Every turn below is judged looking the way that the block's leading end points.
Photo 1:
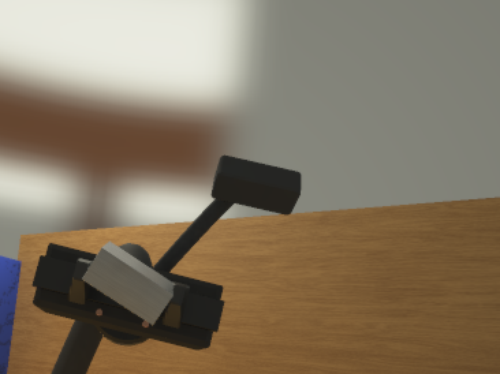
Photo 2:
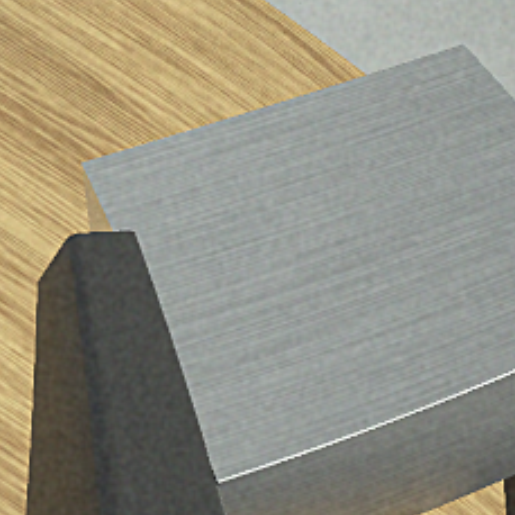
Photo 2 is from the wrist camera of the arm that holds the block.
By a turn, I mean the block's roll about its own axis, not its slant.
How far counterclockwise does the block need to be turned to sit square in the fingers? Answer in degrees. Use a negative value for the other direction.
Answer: -20

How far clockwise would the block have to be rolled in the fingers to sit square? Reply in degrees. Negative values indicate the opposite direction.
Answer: +20
